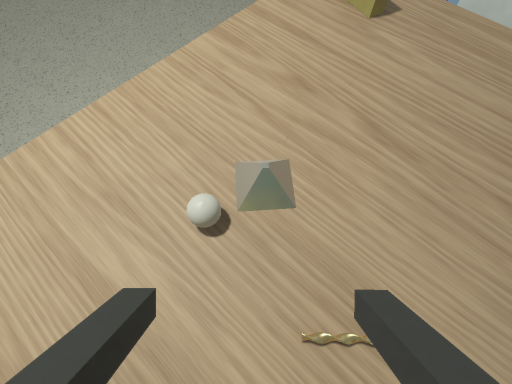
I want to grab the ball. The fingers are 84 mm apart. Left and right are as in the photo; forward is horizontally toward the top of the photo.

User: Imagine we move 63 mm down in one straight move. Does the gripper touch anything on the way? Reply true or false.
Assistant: false

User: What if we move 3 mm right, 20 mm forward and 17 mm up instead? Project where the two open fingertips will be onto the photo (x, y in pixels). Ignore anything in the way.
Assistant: [160, 243] and [366, 244]

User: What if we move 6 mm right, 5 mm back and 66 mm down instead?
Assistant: [196, 325] and [331, 326]

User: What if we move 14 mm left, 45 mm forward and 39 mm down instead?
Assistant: [164, 231] and [300, 232]

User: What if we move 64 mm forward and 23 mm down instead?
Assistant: [185, 193] and [325, 194]

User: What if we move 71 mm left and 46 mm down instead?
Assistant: [55, 312] and [204, 313]

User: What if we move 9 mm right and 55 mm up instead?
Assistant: [127, 272] and [449, 274]

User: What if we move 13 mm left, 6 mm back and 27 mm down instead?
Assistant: [144, 322] and [313, 323]
